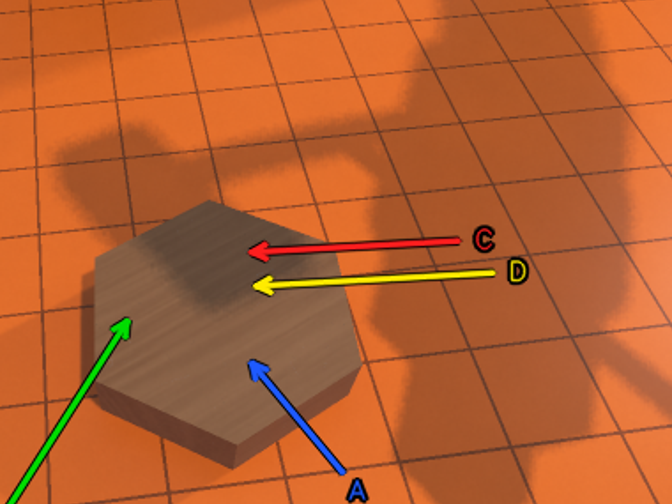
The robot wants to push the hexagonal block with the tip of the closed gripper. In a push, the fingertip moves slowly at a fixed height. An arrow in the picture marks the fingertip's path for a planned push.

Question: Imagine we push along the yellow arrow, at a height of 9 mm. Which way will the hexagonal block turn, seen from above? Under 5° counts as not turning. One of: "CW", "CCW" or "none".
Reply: CCW
